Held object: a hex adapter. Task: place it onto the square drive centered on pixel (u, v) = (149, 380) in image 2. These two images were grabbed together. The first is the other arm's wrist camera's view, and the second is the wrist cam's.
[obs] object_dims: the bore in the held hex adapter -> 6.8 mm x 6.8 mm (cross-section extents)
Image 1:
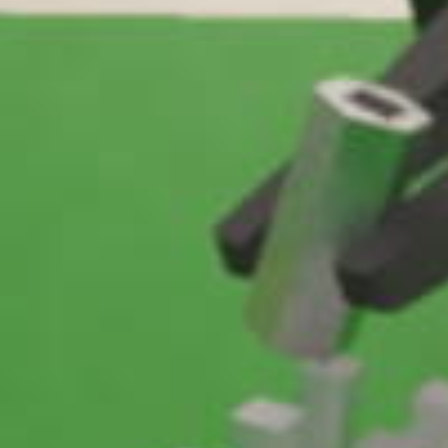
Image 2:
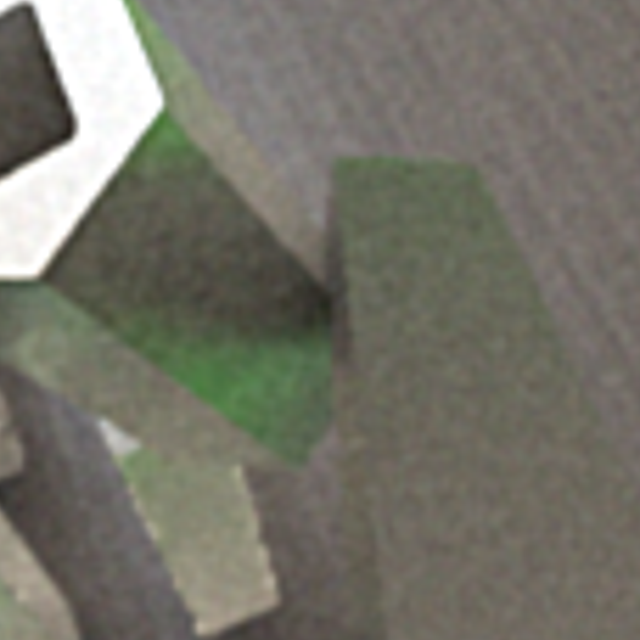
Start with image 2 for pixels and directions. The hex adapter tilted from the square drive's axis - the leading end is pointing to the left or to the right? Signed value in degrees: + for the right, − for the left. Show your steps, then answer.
Leading end at (248, 344)
20 mm back along its center line: (99, 212)
If it were straight, that would be at (206, 162)
The difference has a component of 117.1 px to the left
At about 23.72 px/mm, that's 117.1 / 23.72 = 4.9 mm
Its rear end leans asin(4.9 / 20) = 14° that way, so its leading end points to the right
So: 14
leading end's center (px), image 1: (296, 334)
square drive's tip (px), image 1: (331, 365)
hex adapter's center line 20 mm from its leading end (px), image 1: (345, 189)
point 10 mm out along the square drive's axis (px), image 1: (338, 287)
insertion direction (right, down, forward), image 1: [-0.07, 0.95, 0.30]
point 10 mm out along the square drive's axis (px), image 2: (120, 305)
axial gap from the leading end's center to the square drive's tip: 2.4 mm
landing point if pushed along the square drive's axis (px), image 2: (252, 361)
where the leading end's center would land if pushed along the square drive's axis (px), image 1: (295, 352)
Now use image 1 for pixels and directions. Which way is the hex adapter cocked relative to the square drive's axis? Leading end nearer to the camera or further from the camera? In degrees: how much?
6 deg further
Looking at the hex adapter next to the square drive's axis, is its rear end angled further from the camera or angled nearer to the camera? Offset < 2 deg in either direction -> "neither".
nearer
